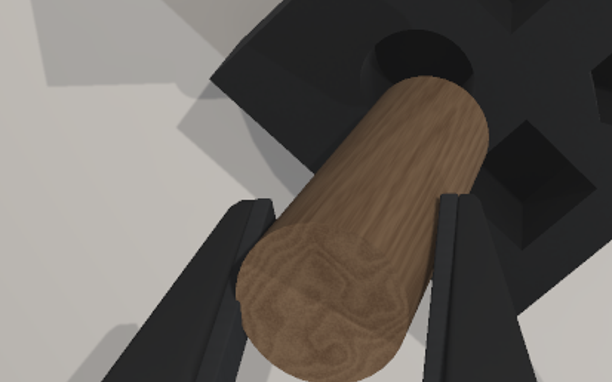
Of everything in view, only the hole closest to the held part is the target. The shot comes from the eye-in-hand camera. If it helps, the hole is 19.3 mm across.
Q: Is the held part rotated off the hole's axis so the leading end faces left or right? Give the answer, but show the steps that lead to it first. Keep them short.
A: Leading end at [428, 134]
50 mm back along its center line: [324, 301]
If it were straight, that would be at [384, 333]
The difference has a component of 66.8 px left
At about 9.39 px/mm, that's 66.8 / 9.39 = 7.1 mm
Its rear end leans asin(7.1 / 50) = 8° that way, so its leading end points right
Answer: Right
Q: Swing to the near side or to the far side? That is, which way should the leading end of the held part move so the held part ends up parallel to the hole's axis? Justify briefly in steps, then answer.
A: Leading end at [428, 134]
50 mm back along its center line: [324, 301]
If it were straight, that would be at [384, 333]
The difference has a component of 15.4 px to the near side
At about 8.02 px/mm, that's 15.4 / 8.02 = 1.9 mm
Its rear end leans asin(1.9 / 50) = 2° that way, so its leading end points to the far side
Answer: Near side
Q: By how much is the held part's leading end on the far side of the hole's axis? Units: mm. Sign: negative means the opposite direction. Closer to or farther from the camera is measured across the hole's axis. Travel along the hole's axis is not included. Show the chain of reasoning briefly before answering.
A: Leading end at [428, 134], hole at [417, 83]
Gap along the axis ≈ 12.1 mm
Pushed straight in, it lands at [435, 103]
Its miss has a component of 14.9 px to the far side
Scale that way ≈ 5.53 px/mm
Offset = 14.9 / 5.53 = 2.7 mm
Answer: 2.7
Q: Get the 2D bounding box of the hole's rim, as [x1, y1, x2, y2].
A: [360, 29, 474, 136]
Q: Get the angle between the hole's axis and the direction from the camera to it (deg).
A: 23
